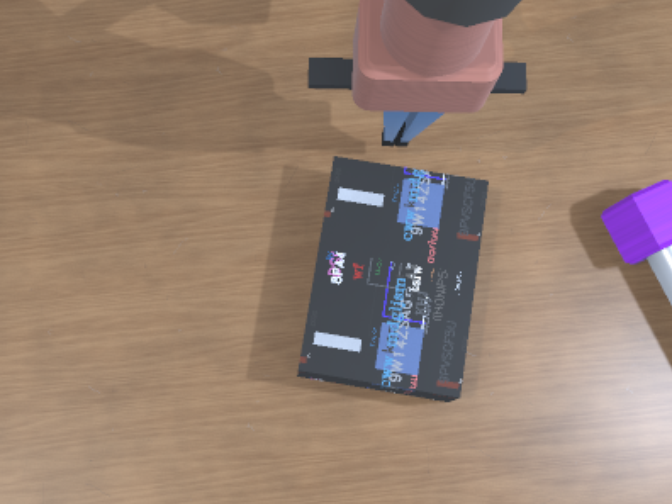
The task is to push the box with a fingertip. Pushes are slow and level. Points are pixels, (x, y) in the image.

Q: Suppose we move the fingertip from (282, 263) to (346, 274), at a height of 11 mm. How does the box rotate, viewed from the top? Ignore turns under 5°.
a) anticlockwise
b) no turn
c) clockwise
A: b
